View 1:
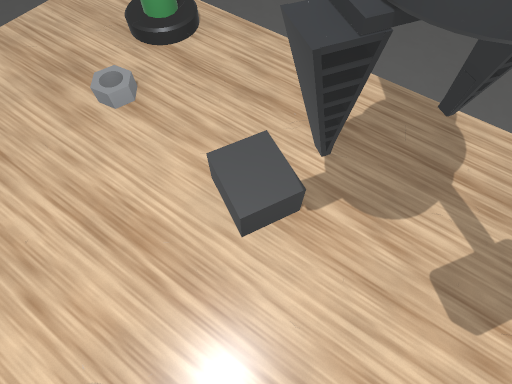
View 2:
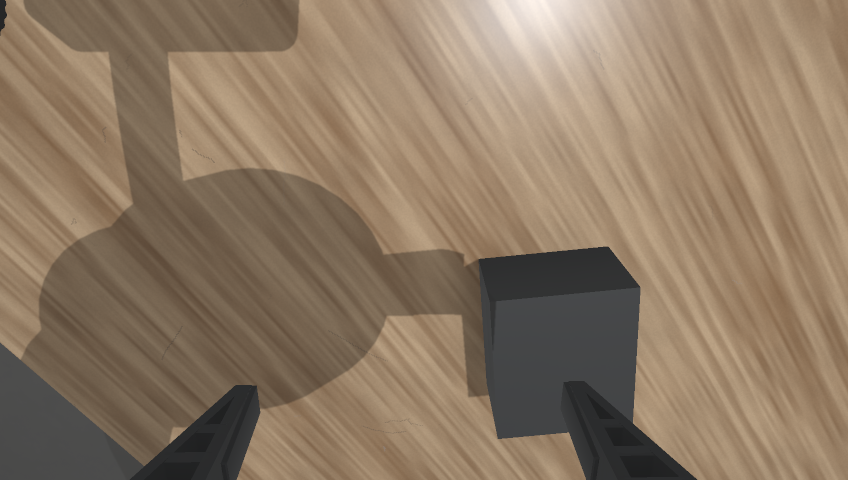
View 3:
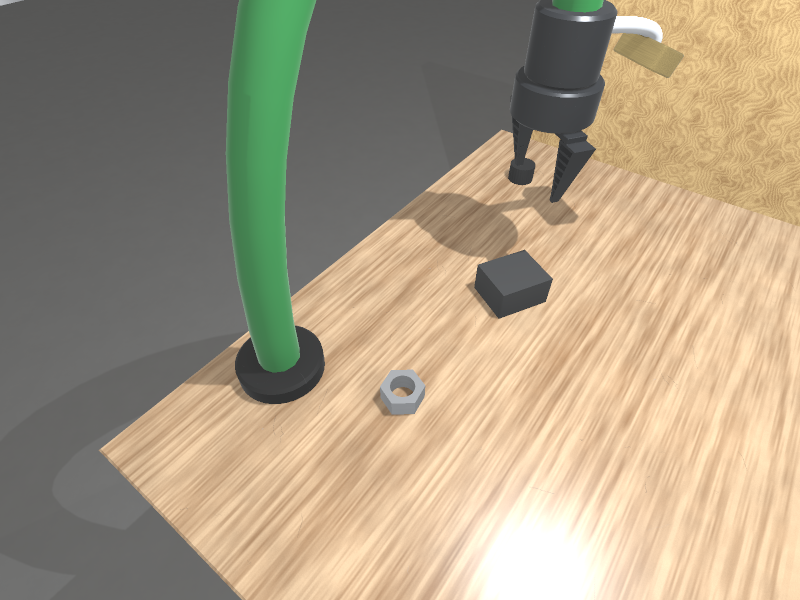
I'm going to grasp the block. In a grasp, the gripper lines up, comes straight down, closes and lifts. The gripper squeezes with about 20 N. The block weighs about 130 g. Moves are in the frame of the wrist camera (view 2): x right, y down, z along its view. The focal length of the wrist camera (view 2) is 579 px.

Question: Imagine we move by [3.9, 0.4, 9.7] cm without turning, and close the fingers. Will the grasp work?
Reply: No
